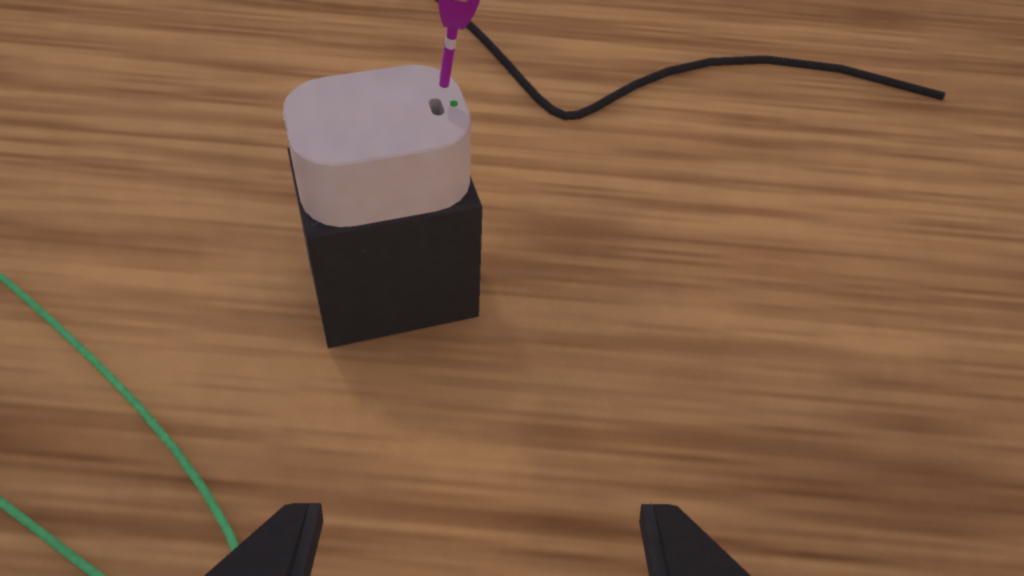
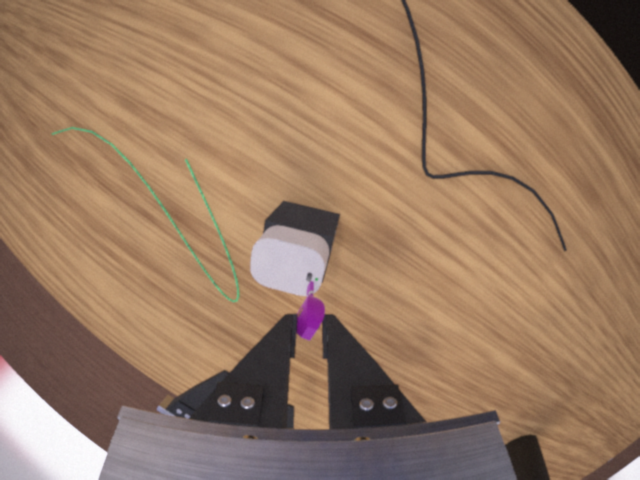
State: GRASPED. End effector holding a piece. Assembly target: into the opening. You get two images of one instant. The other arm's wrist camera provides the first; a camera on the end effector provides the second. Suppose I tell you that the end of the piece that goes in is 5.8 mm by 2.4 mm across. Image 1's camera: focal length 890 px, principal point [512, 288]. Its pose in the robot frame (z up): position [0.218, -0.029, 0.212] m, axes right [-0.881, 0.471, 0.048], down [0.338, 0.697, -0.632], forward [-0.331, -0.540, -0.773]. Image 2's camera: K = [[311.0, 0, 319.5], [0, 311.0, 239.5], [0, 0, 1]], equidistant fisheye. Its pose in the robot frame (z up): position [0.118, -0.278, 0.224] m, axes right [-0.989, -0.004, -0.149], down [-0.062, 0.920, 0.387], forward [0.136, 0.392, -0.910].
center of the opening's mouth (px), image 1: [436, 106]
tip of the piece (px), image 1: [444, 81]
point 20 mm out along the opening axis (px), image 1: [434, 37]
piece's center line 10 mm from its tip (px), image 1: [449, 45]
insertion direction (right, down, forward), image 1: [-0.05, 0.63, 0.77]
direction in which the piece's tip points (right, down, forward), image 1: [-0.18, 0.68, 0.71]
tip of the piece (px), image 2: [310, 284]
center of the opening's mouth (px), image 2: [309, 277]
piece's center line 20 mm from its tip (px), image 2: [309, 304]
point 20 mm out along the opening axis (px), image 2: [302, 295]
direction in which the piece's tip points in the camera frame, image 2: [-0.01, -0.39, 0.92]
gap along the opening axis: 7 mm
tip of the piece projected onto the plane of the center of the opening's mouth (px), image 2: [312, 278]
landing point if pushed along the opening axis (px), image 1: [444, 105]
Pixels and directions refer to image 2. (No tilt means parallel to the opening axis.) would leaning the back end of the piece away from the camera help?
yes
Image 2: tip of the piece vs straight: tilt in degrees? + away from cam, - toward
+3.1°
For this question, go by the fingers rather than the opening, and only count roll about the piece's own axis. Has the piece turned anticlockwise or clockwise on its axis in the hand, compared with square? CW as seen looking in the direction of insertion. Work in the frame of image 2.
clockwise
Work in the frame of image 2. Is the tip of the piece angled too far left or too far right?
Too far left
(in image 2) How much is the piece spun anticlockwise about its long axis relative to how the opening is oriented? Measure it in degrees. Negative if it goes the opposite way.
-16.0
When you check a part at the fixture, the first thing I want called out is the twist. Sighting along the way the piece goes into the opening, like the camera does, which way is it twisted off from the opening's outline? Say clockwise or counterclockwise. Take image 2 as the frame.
clockwise
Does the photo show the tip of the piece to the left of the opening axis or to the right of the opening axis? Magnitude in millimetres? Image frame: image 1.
right, 2 mm
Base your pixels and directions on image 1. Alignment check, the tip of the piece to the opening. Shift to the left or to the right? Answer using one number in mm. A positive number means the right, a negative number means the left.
-2
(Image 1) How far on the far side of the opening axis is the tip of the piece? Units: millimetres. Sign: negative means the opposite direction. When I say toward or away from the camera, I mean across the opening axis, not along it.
0
